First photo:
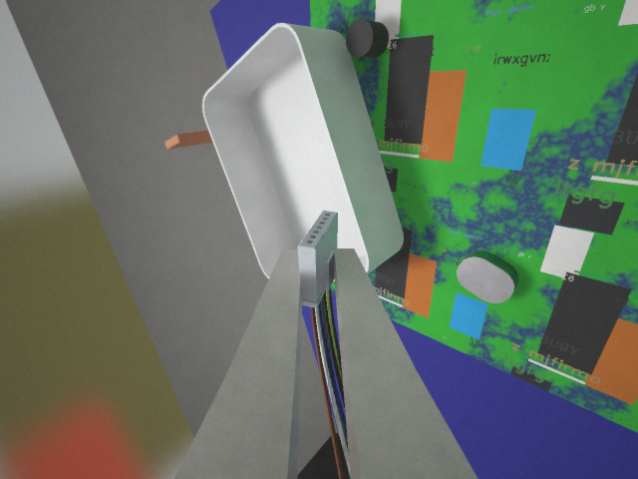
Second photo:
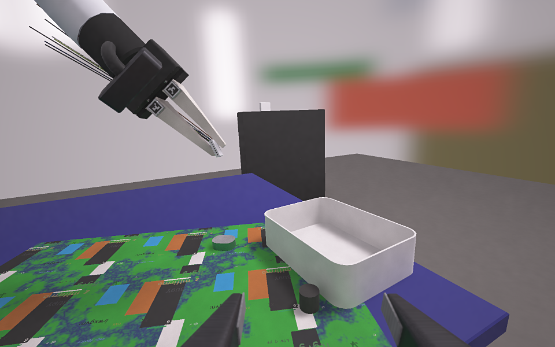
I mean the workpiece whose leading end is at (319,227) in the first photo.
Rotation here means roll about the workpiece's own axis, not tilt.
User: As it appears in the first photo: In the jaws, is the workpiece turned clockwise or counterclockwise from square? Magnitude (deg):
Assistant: clockwise, 20°
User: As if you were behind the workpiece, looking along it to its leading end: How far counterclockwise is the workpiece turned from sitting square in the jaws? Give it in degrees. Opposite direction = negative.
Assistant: 20
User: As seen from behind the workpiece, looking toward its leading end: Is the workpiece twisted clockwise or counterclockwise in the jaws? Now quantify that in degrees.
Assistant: counterclockwise, 20°
